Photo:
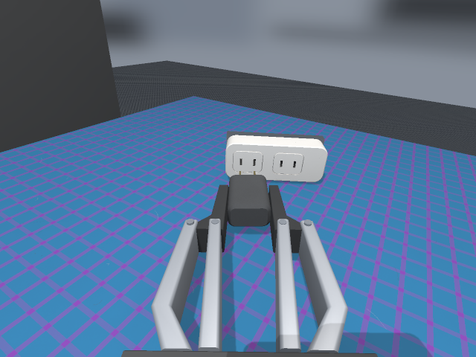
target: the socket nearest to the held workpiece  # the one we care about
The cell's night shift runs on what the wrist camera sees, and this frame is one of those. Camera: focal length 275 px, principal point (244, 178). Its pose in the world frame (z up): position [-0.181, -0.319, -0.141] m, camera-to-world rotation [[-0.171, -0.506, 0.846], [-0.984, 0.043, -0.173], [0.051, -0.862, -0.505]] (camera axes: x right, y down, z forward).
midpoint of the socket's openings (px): (247, 162)
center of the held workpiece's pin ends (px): (247, 173)
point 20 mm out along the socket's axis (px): (247, 172)
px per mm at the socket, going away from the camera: 0.9
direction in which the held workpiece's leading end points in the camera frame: [-0.01, -0.51, 0.86]
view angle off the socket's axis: 27 deg
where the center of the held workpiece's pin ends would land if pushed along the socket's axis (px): (247, 162)
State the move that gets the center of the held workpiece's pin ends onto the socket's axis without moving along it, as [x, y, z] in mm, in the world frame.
[-0.1, -0.5, 0.6]
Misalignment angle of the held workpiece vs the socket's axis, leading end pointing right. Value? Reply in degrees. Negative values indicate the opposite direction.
-1
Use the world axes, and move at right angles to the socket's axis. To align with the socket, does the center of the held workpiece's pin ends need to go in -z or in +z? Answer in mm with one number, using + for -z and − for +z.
-1
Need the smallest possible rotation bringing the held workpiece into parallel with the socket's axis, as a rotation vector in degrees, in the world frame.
[0, 0, -1]
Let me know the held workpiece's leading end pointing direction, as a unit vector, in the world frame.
[0.99, -0.16, 0.00]
